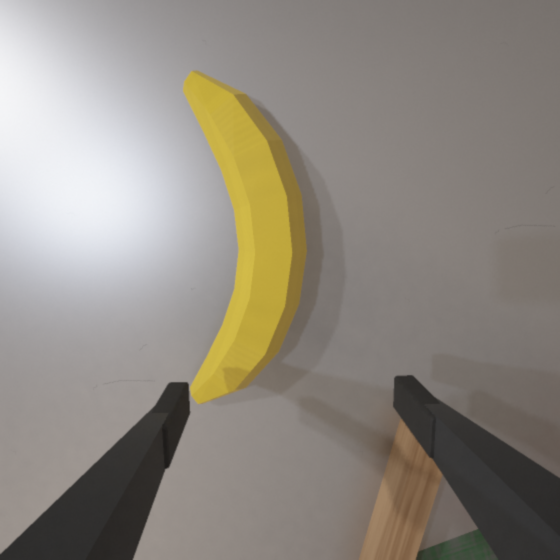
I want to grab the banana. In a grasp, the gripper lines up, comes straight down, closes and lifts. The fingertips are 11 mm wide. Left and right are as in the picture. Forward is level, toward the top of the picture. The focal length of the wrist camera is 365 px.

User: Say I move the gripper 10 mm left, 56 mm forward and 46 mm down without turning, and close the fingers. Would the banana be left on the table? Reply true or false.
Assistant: false
